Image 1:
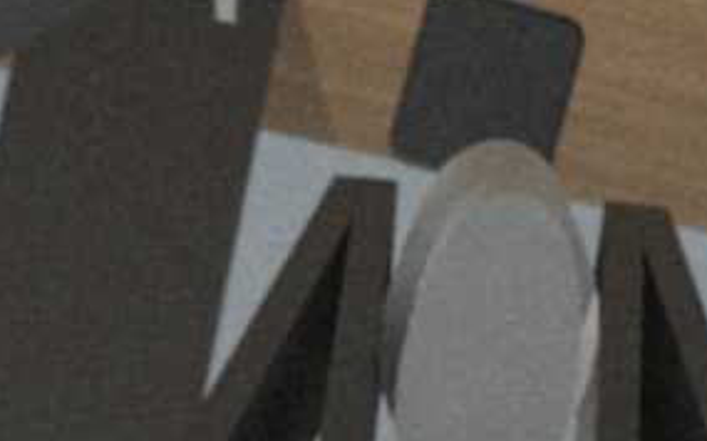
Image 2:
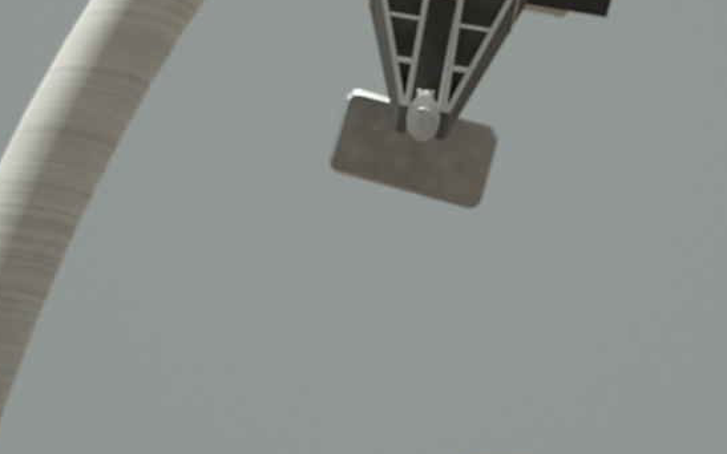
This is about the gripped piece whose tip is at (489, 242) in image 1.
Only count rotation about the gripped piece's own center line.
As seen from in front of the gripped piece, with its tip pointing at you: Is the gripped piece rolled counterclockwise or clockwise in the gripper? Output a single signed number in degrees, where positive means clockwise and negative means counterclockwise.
-4
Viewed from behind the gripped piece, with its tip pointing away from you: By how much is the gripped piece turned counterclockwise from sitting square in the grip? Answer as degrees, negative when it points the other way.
-4
